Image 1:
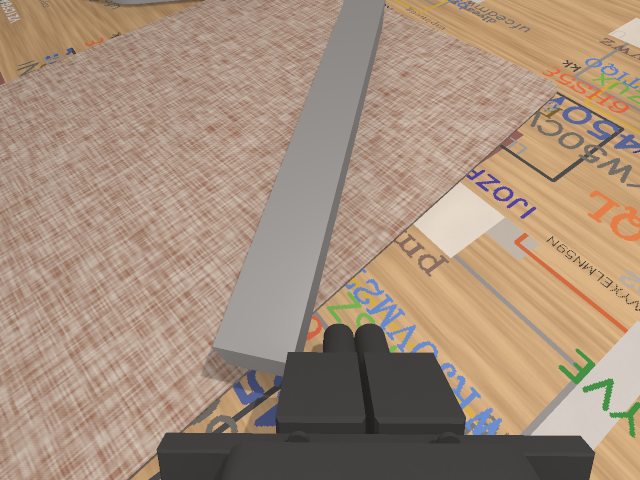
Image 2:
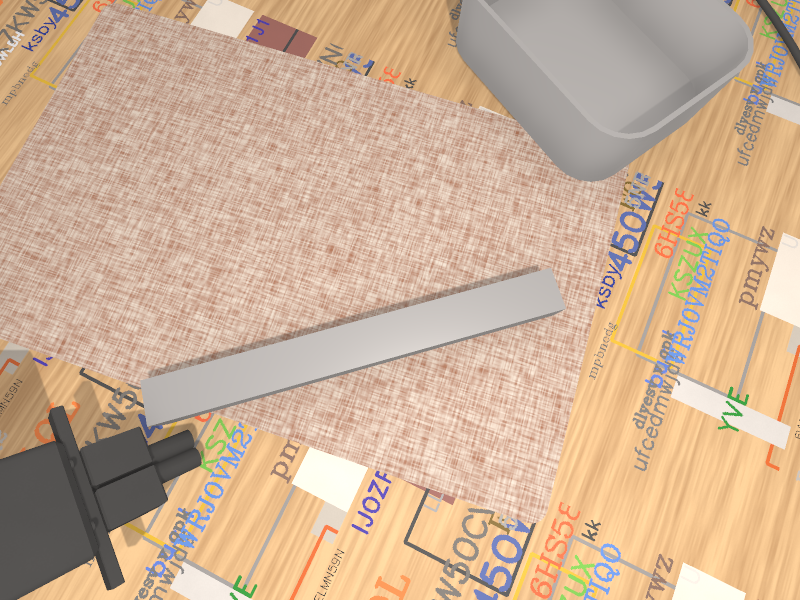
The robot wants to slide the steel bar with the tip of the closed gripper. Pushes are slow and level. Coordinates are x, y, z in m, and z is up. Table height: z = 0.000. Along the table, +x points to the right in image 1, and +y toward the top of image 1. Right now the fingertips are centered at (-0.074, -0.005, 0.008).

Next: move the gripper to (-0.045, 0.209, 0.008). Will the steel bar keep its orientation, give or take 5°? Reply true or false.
true

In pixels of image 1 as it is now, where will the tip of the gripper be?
(379, 46)
